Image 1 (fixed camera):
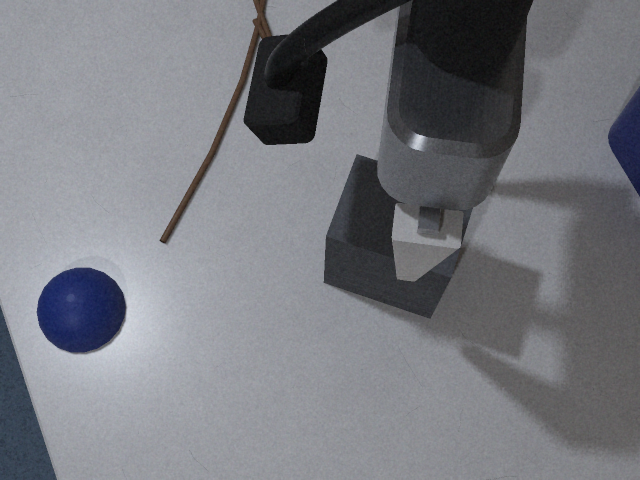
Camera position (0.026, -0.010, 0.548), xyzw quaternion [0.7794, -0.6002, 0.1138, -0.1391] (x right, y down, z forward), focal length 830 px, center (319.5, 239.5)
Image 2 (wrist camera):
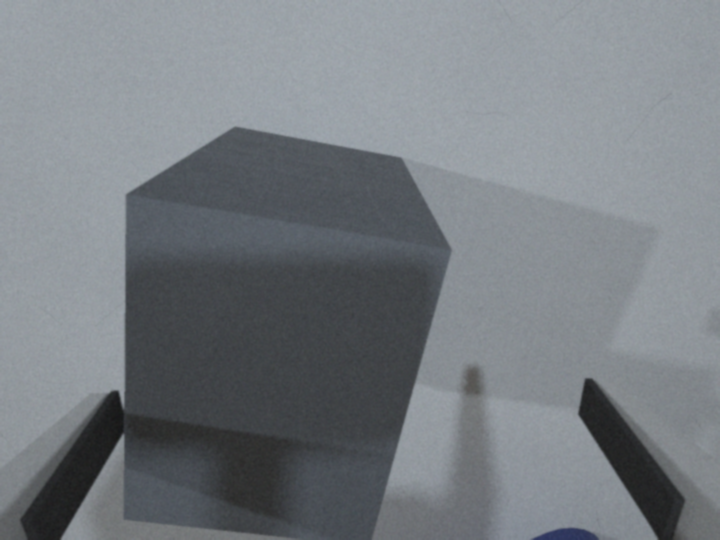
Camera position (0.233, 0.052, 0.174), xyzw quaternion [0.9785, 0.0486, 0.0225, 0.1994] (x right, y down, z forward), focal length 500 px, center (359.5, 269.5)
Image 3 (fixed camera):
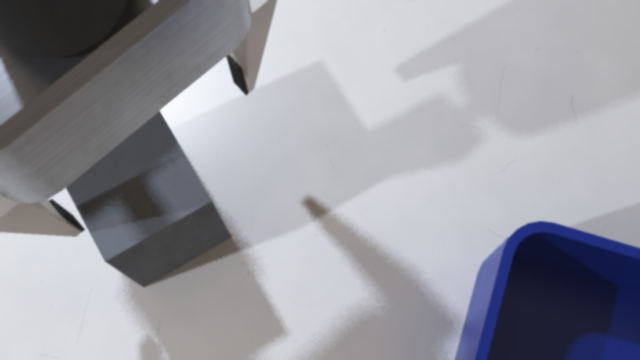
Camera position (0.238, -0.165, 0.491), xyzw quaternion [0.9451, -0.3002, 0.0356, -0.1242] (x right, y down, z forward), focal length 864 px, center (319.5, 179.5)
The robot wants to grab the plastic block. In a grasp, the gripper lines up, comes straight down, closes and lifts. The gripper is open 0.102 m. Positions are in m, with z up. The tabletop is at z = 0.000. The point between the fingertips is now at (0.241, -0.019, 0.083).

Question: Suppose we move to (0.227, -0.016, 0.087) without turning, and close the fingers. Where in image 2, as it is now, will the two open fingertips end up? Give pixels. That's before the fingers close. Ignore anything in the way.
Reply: (43, 405) and (524, 393)

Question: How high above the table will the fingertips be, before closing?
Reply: 0.087 m

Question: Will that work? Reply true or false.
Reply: true
